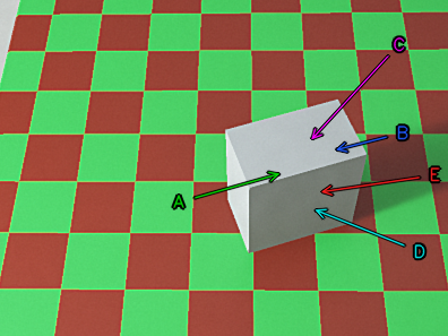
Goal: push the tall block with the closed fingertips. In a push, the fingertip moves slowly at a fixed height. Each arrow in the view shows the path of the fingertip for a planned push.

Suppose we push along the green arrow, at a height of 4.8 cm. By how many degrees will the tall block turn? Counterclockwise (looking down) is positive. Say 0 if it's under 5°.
19
